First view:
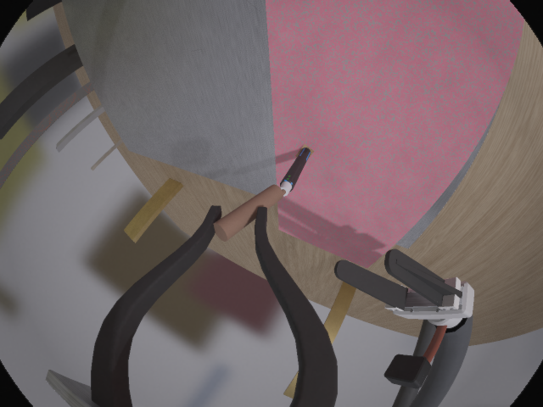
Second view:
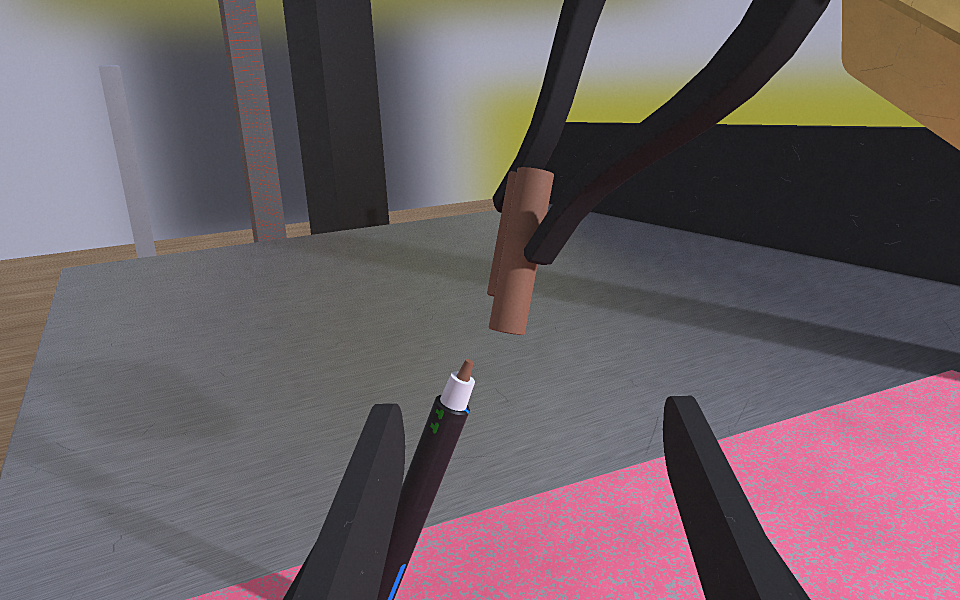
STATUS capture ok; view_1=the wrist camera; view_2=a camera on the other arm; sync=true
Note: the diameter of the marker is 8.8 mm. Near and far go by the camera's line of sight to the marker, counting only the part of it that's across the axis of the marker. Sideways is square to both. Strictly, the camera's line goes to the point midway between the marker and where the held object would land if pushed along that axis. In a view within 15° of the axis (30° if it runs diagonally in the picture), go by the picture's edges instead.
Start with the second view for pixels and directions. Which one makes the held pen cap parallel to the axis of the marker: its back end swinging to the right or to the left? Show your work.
Leading end at (506, 331)
50 mm back along its center line: (535, 173)
If it were straight, that would be at (567, 180)
The difference has a component of 32.7 px to the left
At about 3.33 px/mm, that's 32.7 / 3.33 = 9.8 mm
Its back end leans asin(9.8 / 50) = 11° that way, so its leading end points to the right
Final answer: right
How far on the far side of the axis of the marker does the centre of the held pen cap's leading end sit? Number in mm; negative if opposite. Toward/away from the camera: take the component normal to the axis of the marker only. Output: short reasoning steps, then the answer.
The second view: leading end at (506, 331), marker at (469, 361)
The first view: leading end at (276, 192), marker at (281, 195)
Let g be the gap along the axis, d the offset away from the second view's camera, and s the offset to the right in the second view
s ≈ 7.2 mm
In the second view it looks 12.7 mm out along the axis: 0.92 g + 0.38 d - 0.01 s = 12.7
In the first view it looks -4.0 mm across the axis (right is positive): -0.97 d + 0.24 s = -4.0
Solving: g = 11.4 mm, d = 5.9 mm
Final answer: 5.9
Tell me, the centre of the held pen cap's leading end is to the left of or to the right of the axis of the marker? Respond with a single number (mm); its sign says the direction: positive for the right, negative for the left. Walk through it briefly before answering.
Leading end at (506, 331), marker at (469, 361)
Gap along the axis ≈ 11.4 mm
Pushed straight on, it lands at (493, 363)
Its miss has a component of 23.1 px to the right
Scale that way ≈ 3.19 px/mm
Offset = 23.1 / 3.19 = 7.2 mm
Final answer: 7.2
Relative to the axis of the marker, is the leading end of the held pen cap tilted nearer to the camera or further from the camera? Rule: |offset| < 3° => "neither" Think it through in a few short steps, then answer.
If it were straight, the held pen cap would be seen about 71° from end-on
It's seen about 85° from end-on
Its back end leans 85 - 71 = 14° further from the camera, so its leading end points nearer to the camera
Final answer: nearer
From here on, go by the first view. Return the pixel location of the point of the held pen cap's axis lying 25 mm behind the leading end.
(251, 209)
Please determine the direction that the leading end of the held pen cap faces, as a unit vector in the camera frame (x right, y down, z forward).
[0.60, -0.45, 0.66]
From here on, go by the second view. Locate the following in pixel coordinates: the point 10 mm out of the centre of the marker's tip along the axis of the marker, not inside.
(480, 332)
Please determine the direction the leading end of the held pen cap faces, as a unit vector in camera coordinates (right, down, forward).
[-0.18, 0.98, 0.04]
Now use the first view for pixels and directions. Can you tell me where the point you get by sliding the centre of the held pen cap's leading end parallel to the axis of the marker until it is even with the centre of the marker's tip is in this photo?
(281, 184)
